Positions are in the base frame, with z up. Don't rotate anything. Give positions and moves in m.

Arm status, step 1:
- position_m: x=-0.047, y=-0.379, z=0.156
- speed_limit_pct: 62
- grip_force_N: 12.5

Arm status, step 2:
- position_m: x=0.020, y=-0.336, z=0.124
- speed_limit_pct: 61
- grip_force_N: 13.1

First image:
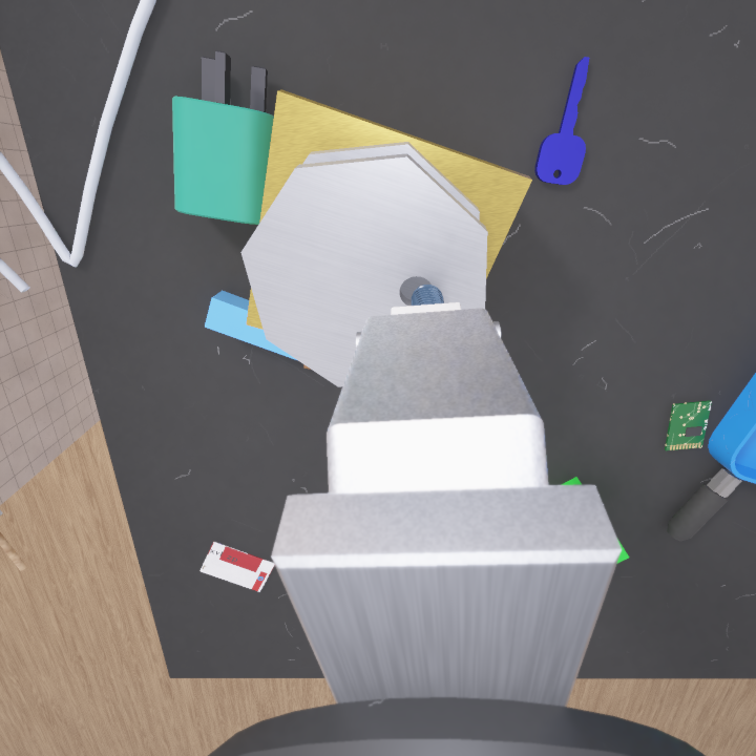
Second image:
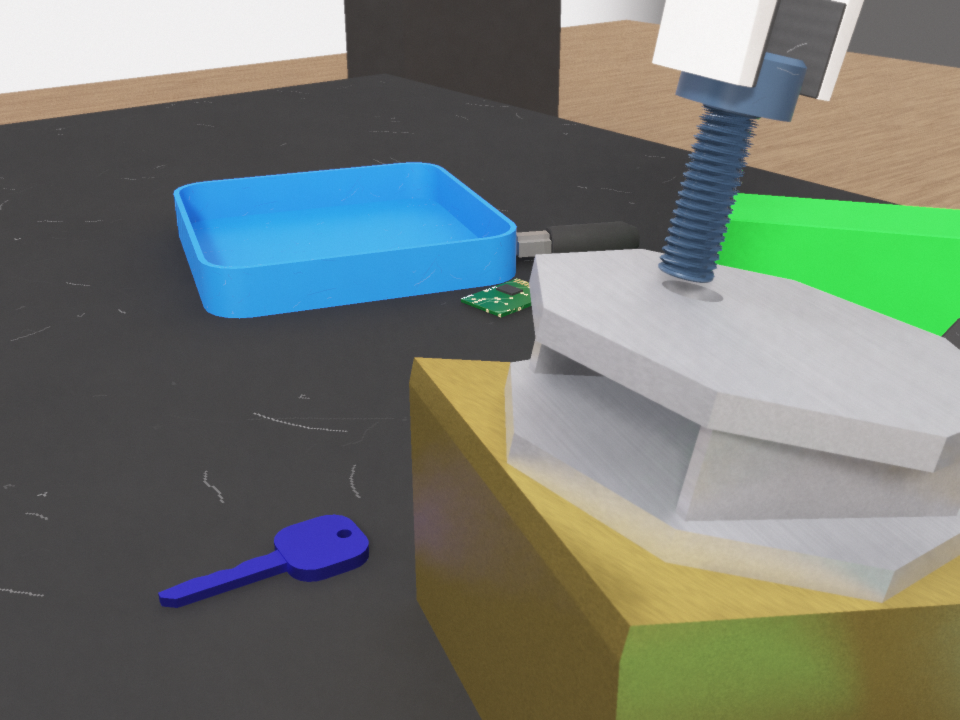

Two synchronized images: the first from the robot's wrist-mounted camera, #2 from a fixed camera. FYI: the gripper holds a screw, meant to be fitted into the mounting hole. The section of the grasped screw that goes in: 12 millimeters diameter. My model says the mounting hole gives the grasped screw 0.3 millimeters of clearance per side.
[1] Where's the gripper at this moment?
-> x=0.020, y=-0.336, z=0.124
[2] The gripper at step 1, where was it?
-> x=-0.047, y=-0.379, z=0.156
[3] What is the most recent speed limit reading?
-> 61%
